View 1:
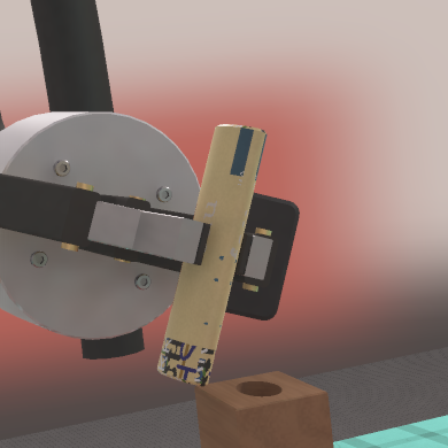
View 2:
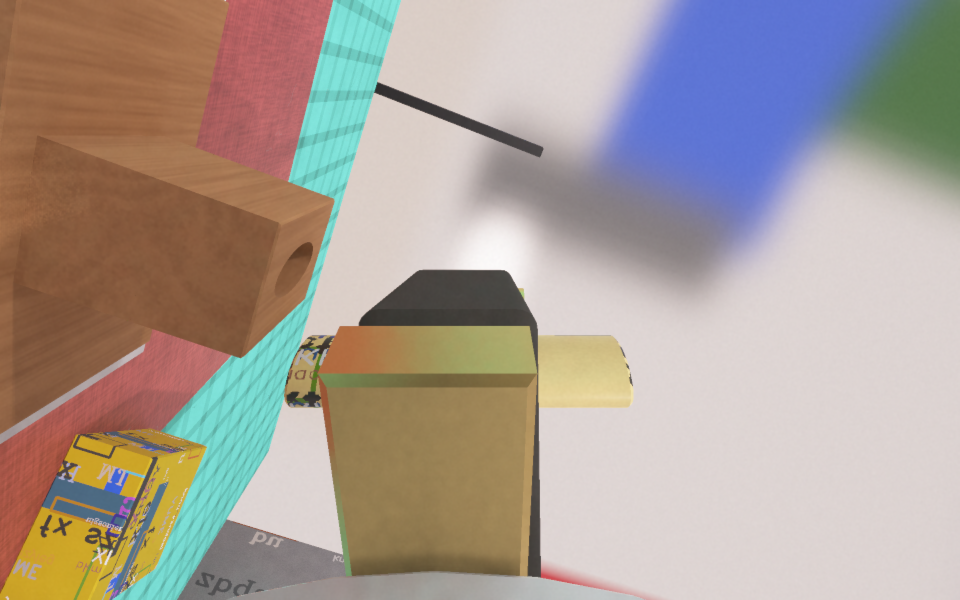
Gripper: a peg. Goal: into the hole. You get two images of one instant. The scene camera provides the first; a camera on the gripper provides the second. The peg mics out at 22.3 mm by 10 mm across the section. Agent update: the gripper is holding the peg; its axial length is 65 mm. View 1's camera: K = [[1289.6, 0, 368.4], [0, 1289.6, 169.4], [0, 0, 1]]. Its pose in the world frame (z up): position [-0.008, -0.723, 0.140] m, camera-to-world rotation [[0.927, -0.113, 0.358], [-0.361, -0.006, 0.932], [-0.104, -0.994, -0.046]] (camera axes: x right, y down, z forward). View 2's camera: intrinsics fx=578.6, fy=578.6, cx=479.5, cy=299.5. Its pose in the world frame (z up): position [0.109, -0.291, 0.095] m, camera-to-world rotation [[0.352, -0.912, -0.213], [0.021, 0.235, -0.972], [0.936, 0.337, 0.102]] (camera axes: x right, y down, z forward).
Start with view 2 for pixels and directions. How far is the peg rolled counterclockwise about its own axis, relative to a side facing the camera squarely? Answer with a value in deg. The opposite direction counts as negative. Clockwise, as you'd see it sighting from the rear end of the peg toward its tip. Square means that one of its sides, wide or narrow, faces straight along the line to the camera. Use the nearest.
32
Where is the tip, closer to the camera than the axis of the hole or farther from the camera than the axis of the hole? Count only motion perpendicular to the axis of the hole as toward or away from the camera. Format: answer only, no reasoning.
Farther
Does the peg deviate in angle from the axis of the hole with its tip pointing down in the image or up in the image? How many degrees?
19° down
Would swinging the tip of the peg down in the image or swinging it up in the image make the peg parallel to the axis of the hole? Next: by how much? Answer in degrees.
19° up
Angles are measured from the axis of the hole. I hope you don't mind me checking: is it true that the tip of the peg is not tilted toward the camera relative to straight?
Yes
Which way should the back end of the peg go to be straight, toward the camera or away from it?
Away from the camera, by 9°.
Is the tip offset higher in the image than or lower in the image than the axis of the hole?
Lower
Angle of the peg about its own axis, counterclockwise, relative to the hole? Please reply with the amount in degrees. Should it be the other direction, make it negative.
10
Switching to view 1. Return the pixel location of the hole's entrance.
(258, 388)
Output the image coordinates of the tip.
(181, 378)
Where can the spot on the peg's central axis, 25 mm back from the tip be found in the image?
(204, 281)
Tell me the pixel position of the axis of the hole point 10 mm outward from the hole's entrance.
(254, 350)
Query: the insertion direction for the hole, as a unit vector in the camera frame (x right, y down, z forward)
[0.10, 0.99, 0.05]
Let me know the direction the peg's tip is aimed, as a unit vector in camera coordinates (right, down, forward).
[-0.22, 0.97, -0.10]
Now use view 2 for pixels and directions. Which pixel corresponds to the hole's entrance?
(295, 268)
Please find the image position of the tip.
(300, 369)
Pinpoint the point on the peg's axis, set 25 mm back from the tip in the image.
(423, 369)
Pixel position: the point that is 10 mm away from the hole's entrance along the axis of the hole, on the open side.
(345, 286)
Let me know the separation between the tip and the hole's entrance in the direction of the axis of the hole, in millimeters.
6.4
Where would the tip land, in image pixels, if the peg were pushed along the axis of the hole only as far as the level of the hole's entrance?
(269, 359)
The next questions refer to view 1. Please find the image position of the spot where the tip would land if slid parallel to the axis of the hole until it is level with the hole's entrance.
(184, 403)
